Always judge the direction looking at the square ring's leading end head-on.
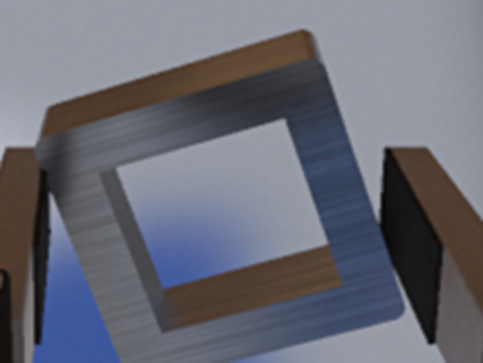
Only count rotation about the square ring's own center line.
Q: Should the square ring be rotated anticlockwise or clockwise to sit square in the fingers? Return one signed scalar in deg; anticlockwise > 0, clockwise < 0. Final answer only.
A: +20
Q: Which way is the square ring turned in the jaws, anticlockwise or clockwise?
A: clockwise
